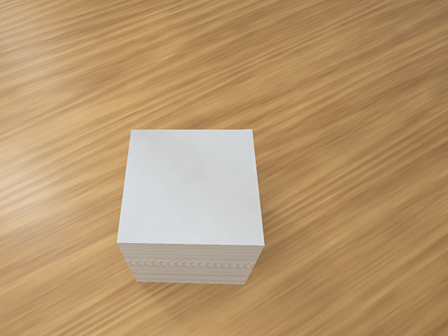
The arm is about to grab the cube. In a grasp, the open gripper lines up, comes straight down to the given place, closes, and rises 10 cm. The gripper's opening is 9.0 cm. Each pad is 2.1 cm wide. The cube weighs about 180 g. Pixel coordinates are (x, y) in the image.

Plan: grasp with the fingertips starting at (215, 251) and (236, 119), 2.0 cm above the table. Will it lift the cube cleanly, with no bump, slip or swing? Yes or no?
No
